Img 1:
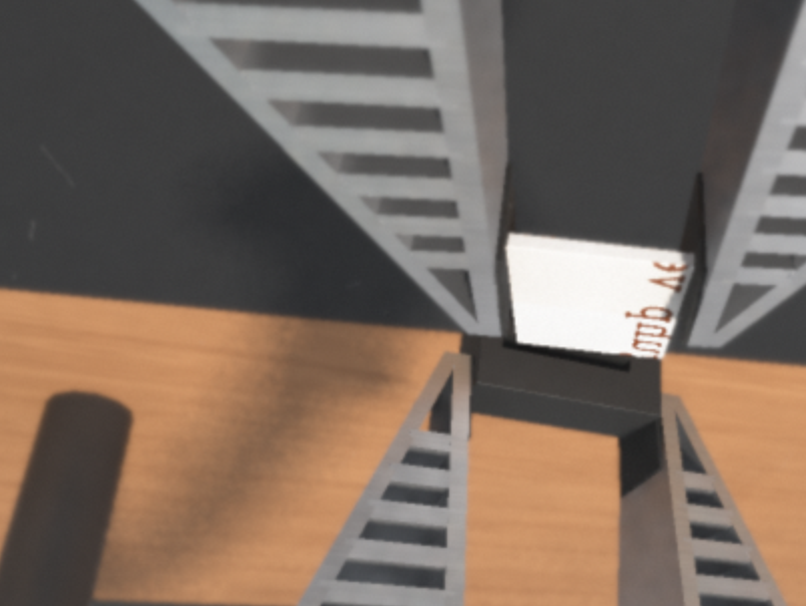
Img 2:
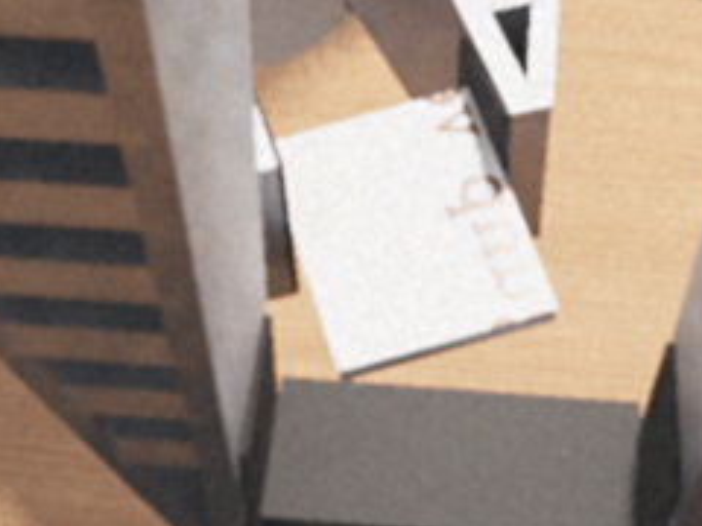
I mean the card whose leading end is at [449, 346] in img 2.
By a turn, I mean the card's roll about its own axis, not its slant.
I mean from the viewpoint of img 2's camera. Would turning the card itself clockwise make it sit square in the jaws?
yes
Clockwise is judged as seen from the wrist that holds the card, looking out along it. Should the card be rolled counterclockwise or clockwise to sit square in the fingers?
counterclockwise
